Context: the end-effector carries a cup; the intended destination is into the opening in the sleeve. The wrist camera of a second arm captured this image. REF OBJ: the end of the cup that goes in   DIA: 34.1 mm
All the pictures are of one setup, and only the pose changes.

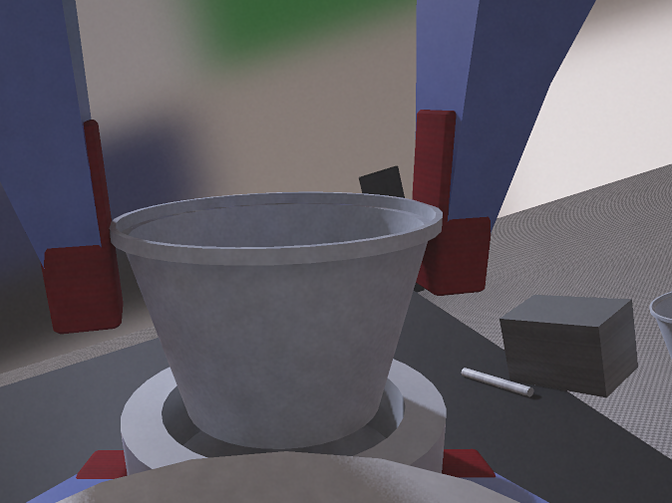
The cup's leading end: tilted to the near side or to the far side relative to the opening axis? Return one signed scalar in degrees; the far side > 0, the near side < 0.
0

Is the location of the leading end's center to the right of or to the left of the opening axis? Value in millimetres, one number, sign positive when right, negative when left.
0.0

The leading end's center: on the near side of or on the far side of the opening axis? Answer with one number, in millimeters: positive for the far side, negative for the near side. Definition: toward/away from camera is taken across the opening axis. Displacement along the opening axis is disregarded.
+0.2
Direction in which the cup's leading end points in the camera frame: [0.03, 0.93, 0.36]

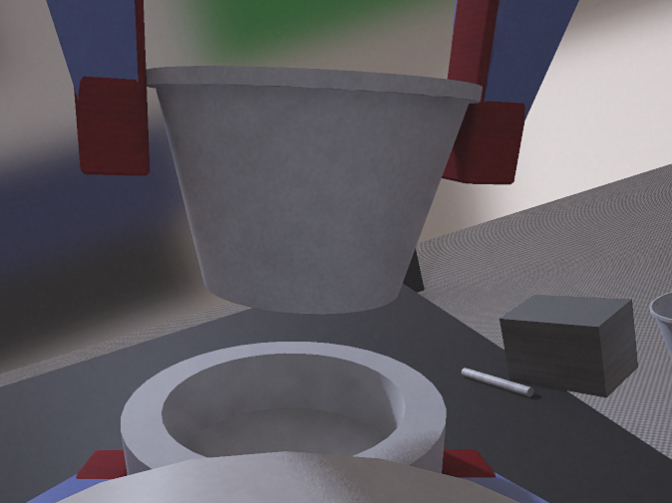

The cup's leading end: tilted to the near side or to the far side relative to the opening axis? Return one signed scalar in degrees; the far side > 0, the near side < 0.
-1

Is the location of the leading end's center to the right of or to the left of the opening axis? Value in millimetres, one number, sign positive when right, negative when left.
+3.8

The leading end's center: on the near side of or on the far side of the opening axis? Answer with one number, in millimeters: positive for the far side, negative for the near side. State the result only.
+6.5
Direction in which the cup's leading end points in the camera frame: [-0.05, 0.93, 0.35]

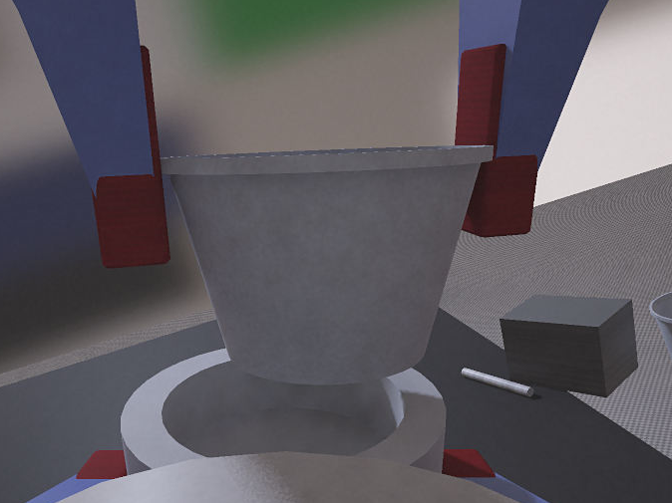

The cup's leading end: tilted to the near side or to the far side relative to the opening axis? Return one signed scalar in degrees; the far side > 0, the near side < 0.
-3

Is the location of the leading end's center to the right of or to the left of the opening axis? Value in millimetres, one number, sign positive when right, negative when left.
+7.7

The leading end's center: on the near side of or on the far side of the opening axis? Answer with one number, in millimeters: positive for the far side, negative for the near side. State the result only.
+2.0
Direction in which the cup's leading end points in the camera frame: [0.04, 0.95, 0.32]

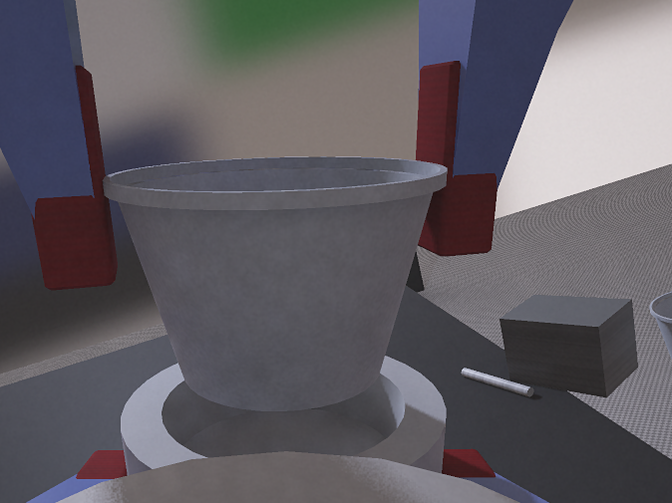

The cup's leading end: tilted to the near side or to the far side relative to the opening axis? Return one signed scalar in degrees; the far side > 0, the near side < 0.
0

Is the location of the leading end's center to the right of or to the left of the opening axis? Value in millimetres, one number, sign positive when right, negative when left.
0.0

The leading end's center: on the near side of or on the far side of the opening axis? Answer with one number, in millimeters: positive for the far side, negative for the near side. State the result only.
0.0
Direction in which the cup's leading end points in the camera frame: [0.03, 0.93, 0.37]

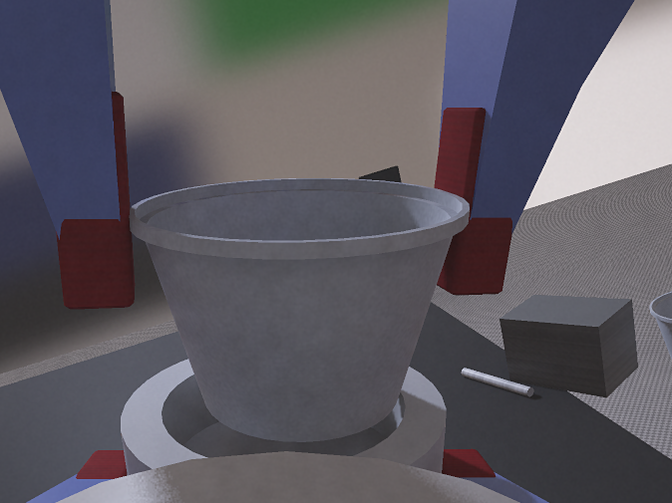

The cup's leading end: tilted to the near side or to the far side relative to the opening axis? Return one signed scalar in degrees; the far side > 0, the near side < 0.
+2

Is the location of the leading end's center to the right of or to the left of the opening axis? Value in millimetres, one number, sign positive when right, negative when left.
+3.1
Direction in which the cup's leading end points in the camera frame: [0.02, 0.92, 0.40]

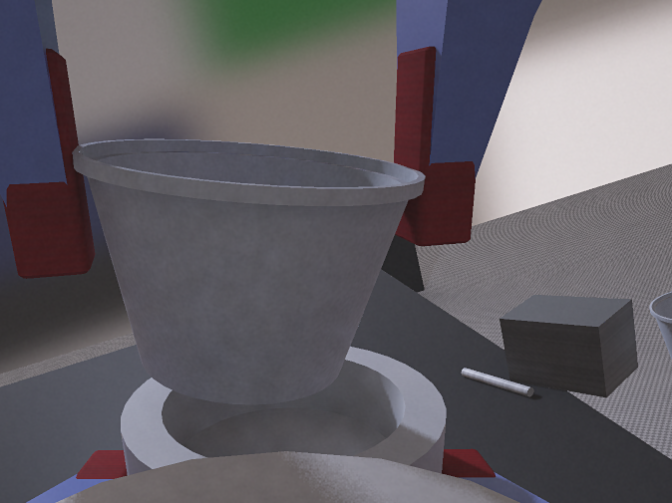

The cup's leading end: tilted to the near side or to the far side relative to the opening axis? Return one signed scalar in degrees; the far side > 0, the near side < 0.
+2

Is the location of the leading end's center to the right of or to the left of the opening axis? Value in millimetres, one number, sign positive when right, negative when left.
-6.7
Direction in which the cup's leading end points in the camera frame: [-0.08, 0.92, 0.39]

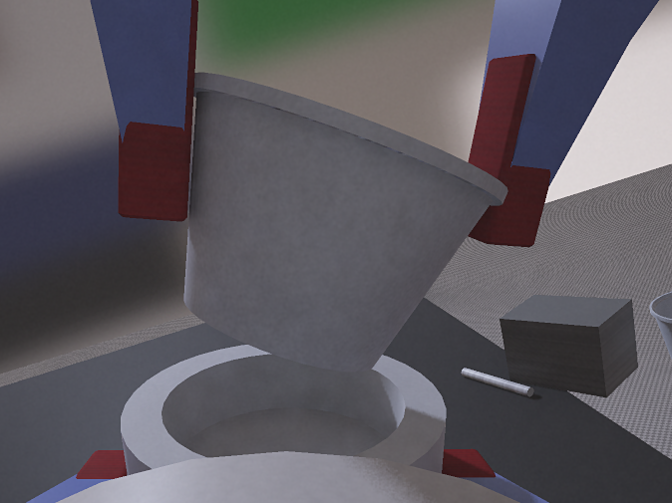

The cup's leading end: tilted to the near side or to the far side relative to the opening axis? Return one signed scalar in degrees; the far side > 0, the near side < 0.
-6

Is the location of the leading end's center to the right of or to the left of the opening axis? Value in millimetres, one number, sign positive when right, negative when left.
0.0

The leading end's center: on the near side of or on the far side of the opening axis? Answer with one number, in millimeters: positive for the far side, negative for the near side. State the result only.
+0.6
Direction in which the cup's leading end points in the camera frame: [-0.33, 0.91, 0.24]

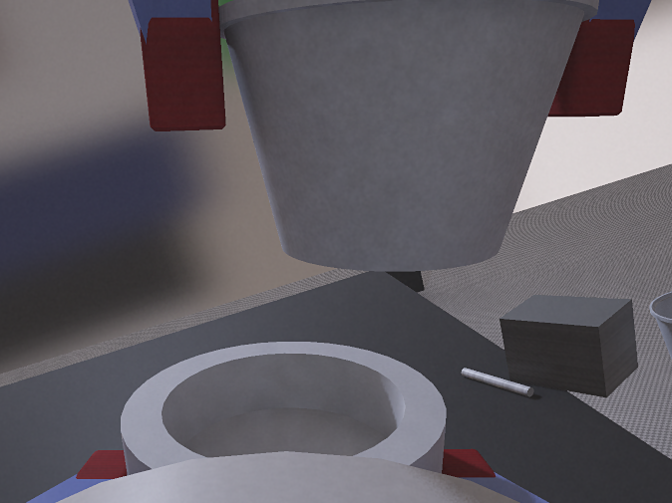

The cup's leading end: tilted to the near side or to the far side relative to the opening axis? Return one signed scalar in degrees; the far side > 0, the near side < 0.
0

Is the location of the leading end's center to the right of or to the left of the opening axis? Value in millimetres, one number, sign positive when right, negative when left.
+17.6
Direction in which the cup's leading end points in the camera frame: [0.03, 0.93, 0.37]
